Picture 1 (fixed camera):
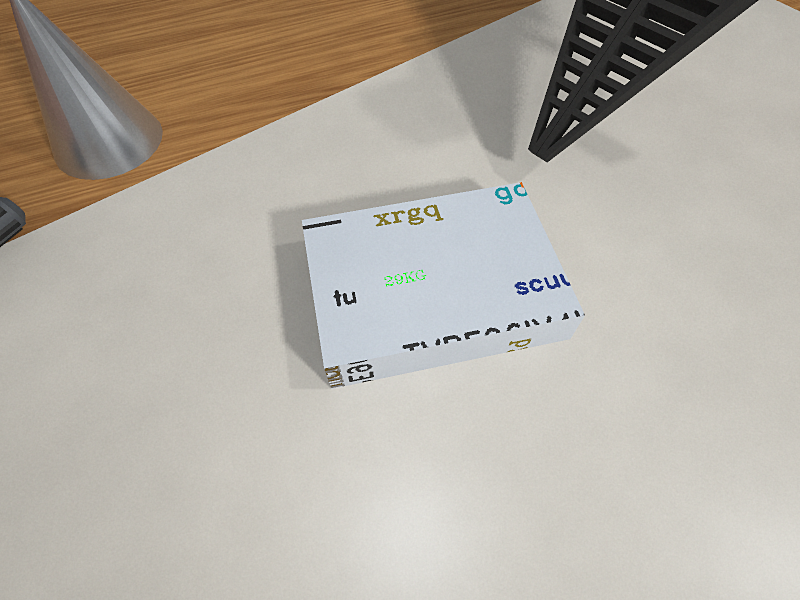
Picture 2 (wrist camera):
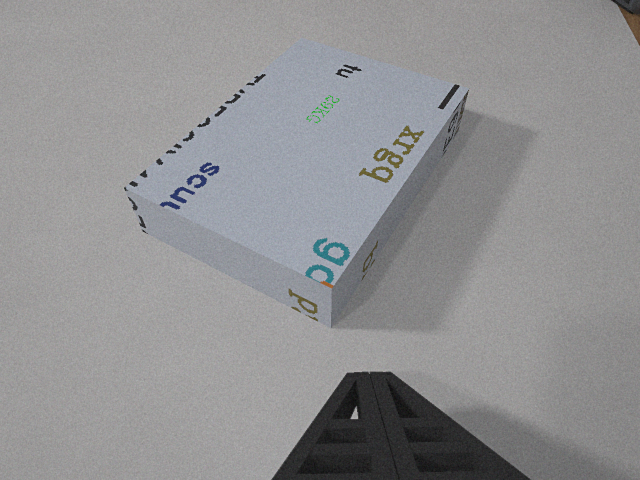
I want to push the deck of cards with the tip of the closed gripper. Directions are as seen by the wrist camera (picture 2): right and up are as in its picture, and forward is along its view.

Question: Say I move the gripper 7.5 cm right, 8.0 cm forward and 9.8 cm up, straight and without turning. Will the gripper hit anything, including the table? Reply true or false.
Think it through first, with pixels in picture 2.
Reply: Path of the gripper's tip: (369, 384) to (553, 50)
Height above the table: 1.4 cm to 1.4 cm
Nothing is in the way.
Answer: false
